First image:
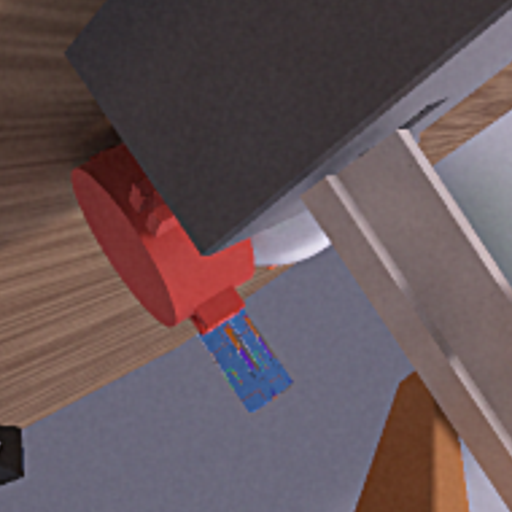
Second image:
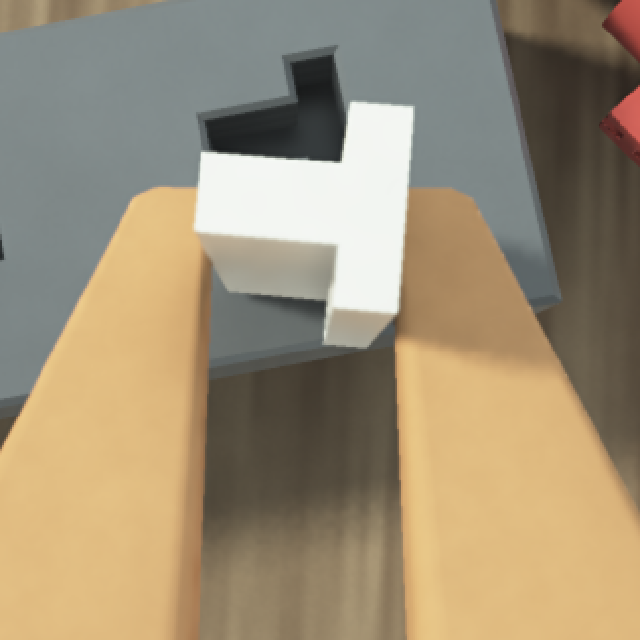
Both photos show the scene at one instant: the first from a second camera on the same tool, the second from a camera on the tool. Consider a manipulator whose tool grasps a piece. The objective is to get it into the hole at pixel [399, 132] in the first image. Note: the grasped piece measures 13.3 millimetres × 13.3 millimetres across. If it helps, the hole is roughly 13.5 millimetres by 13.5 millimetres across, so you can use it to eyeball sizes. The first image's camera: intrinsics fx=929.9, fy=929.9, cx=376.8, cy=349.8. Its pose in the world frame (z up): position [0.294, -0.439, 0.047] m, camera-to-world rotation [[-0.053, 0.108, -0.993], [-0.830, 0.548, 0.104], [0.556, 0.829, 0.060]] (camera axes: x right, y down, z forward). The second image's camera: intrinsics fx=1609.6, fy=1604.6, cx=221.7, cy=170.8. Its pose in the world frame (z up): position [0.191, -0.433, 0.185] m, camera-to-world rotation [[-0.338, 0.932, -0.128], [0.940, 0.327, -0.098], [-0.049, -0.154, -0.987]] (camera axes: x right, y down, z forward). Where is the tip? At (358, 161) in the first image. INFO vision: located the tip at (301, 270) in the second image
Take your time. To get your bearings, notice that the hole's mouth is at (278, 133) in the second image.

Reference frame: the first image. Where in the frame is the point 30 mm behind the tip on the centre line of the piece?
(492, 363)
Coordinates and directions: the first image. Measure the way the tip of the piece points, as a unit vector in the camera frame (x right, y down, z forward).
[-0.56, -0.83, -0.06]
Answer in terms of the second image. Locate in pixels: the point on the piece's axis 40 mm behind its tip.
(301, 217)
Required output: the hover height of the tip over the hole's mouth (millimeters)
1.5 mm
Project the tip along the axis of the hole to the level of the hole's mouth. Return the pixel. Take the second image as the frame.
(301, 272)
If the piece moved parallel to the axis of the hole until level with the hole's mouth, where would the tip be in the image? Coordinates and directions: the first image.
(352, 151)
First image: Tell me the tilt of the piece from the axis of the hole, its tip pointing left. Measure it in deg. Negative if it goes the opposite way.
0
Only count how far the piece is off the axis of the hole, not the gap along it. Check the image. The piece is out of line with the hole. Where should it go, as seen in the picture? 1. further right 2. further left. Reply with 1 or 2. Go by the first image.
1
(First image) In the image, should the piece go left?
No
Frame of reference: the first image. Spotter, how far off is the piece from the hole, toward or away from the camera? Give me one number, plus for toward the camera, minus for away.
+12.1 mm
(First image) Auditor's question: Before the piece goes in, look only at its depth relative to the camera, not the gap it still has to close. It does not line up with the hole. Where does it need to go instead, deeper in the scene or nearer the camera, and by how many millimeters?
Deeper in the scene, 12.1 mm
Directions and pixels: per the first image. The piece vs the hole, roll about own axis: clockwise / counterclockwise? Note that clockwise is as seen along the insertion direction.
Clockwise
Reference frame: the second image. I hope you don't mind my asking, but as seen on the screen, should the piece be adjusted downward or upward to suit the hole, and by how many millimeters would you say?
Upward, 13.5 mm
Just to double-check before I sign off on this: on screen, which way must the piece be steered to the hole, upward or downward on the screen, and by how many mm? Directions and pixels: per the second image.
Upward, 13.5 mm
